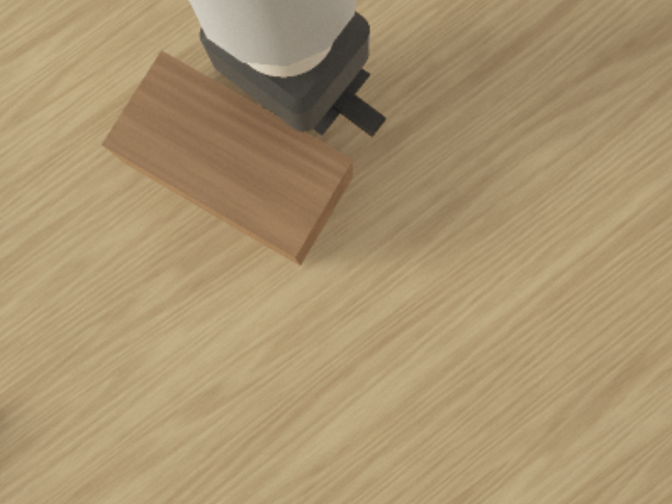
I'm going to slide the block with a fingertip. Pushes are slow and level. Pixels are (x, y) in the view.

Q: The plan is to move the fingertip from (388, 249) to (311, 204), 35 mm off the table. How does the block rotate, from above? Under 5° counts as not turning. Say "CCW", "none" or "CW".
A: none
